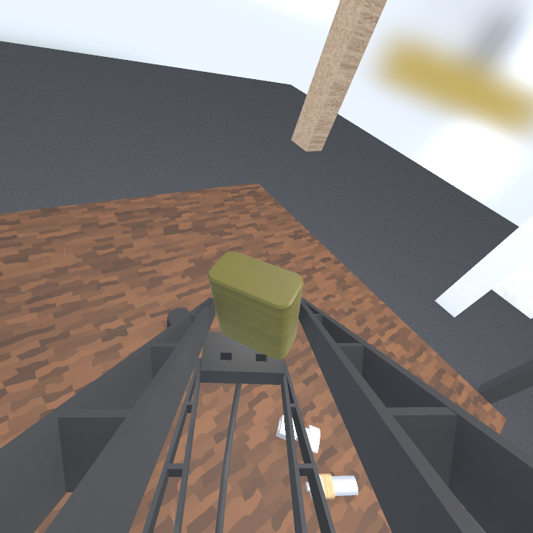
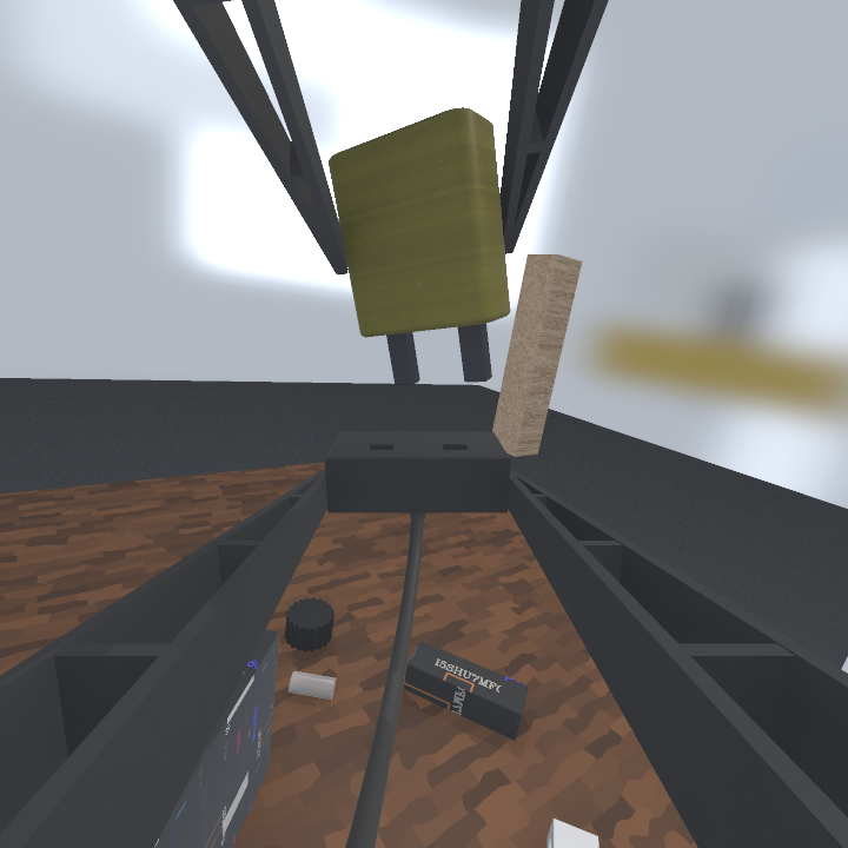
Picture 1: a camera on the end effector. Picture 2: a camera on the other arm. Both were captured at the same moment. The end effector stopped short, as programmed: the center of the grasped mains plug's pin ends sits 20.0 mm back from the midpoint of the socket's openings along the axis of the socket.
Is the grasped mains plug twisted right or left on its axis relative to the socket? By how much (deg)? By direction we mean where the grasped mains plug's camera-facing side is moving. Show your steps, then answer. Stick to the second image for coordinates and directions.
Across its tip, its midline runs from (398, 384) to (489, 380)
Matched to the socket, that would run from (391, 390) to (492, 374)
So it's rolled about 30° left
=> 30° left
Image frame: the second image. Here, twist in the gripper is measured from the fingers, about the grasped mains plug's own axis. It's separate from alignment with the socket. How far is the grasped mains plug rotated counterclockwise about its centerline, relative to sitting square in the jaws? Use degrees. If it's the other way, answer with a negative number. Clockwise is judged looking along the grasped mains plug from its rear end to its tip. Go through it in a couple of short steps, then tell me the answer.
Across its tip, its midline runs from (398, 384) to (489, 380)
Square in the fingers, that would run from (391, 389) to (492, 374)
So it's rolled about 29° clockwise
=> -29
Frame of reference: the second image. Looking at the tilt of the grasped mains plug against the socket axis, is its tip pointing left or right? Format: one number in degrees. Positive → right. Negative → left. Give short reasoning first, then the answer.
Tip at (441, 382)
50 mm back along its center line: (413, 184)
If it were straight, that would be at (444, 182)
The difference has a component of 31.3 px left
At about 4.05 px/mm, that's 31.3 / 4.05 = 7.7 mm
Its rear end leans asin(7.7 / 50) = 9° that way, so its tip points right
=> 9
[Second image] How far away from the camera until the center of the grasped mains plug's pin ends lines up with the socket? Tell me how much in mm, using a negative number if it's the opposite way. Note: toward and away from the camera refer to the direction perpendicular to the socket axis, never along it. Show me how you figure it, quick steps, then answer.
The second image: tip at (441, 382), socket at (418, 447)
The first image: tip at (258, 346), socket at (243, 357)
Let g be the gap along the axis, d the offset away from the second image's camera, and s the offset to the right in the second image
s ≈ 6.5 mm
In the second image it looks 18.0 mm out along the axis: 0.95 g + 0.3 d - 0.01 s = 18.0
In the first image it looks 7.3 mm out along the axis: 0.47 g + 0.87 d + 0.11 s = 7.3
Solving: g = 20.0 mm, d = -3.3 mm
=> 3.3
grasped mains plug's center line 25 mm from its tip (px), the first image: (257, 321)
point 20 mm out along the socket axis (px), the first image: (247, 340)
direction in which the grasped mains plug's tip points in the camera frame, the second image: [0.16, 0.95, 0.28]
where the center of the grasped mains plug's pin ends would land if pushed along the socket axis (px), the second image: (440, 450)
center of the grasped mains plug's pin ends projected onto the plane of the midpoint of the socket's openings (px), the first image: (254, 362)
